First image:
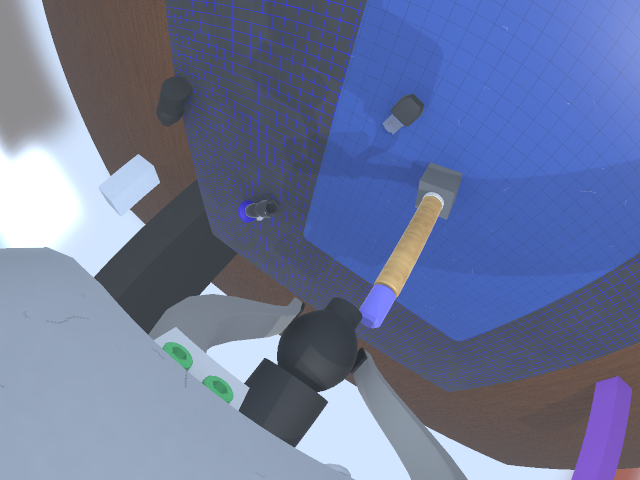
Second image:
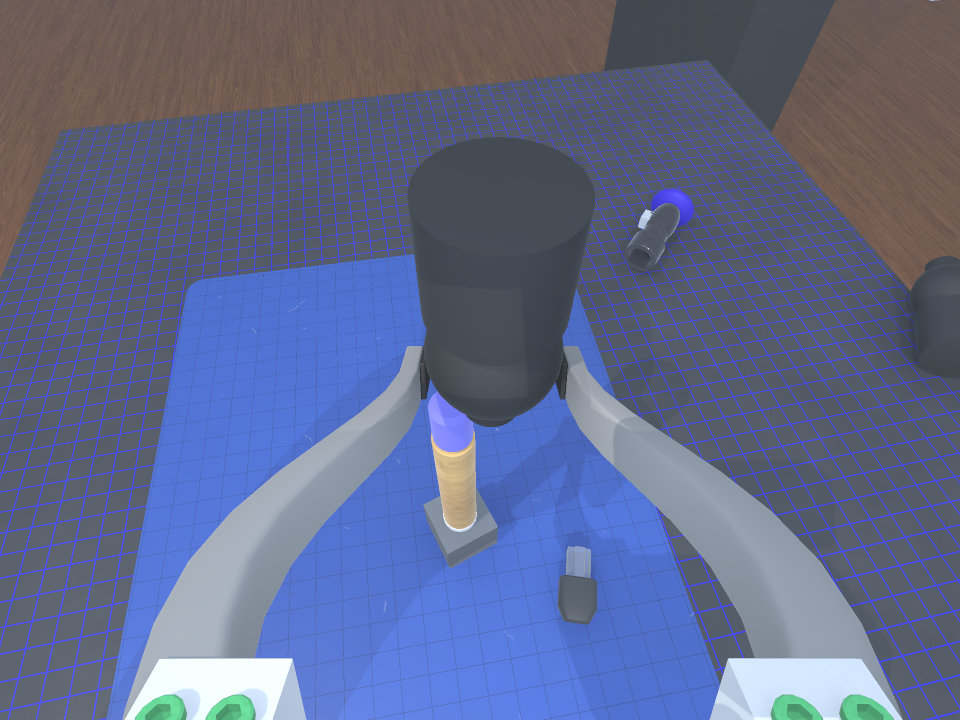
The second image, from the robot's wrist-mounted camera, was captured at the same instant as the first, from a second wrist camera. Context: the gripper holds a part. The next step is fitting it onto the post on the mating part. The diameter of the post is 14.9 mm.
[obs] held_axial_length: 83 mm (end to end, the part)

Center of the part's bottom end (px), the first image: (347, 308)
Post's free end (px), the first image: (366, 322)
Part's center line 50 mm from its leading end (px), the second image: (495, 299)
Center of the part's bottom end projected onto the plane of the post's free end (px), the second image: (490, 401)
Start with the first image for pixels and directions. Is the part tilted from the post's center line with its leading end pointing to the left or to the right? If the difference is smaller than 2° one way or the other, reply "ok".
ok
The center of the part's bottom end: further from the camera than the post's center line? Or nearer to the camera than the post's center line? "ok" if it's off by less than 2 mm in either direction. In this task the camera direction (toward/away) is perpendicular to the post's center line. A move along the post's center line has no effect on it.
Nearer
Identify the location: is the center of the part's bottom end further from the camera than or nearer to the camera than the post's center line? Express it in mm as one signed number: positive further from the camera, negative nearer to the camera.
-3.0
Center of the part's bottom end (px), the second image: (490, 401)
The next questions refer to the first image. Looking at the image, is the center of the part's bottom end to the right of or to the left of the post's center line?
Left
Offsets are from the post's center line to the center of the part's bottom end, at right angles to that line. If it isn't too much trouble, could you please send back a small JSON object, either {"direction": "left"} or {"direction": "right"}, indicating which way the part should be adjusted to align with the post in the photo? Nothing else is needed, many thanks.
{"direction": "right"}
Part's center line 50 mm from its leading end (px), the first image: (292, 384)
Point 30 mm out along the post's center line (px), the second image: (445, 350)
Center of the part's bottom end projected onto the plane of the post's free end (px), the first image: (347, 308)
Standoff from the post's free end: 0.3 mm
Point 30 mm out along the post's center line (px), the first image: (337, 367)
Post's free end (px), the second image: (450, 403)
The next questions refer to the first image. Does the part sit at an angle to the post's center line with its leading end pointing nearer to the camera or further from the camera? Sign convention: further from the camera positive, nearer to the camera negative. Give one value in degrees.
-0.7
